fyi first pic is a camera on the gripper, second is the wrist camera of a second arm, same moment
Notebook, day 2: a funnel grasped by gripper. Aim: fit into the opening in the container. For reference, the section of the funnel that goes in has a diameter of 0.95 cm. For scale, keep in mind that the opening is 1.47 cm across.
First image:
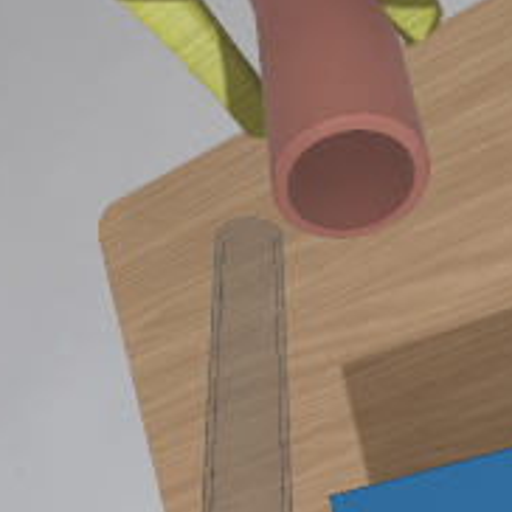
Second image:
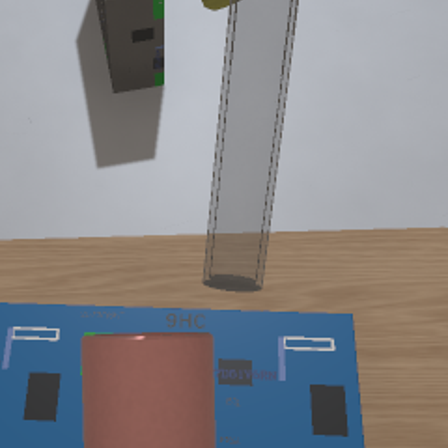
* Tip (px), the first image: (248, 237)
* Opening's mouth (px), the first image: (350, 182)
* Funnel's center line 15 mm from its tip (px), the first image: (247, 353)
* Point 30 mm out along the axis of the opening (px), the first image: (385, 387)
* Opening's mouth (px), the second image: (146, 334)
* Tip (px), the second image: (232, 285)
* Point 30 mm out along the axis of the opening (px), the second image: (141, 116)
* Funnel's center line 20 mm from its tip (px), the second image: (248, 139)
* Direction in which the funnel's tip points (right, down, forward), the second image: [-0.13, 0.98, -0.12]
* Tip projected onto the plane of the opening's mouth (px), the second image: (233, 333)
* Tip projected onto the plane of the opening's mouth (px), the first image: (246, 200)
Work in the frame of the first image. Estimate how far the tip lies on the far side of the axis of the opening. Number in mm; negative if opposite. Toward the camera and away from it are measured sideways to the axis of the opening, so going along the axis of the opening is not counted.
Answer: 0
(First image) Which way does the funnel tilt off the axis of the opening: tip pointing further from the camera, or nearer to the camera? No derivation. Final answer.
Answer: Nearer
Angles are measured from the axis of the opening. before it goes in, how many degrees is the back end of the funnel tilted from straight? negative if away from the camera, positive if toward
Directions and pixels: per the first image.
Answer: -11°
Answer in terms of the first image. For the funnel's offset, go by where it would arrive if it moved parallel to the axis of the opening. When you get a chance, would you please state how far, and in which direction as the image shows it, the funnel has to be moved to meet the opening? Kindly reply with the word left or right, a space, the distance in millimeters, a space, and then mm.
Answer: right 12 mm
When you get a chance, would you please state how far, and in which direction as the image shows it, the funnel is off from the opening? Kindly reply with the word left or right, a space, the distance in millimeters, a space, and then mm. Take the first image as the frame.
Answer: left 12 mm
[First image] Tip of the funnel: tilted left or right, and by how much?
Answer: Right by 4°
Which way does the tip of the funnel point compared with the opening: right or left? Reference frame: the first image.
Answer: Right
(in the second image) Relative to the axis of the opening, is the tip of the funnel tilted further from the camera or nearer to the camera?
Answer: Nearer
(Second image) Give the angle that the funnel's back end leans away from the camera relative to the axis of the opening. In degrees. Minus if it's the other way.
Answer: 8
